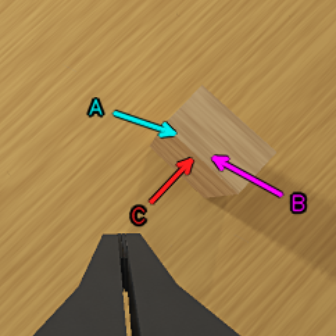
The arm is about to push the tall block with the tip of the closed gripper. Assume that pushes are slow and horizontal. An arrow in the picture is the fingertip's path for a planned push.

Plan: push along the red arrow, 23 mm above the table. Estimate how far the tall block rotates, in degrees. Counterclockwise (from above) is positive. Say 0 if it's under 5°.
0
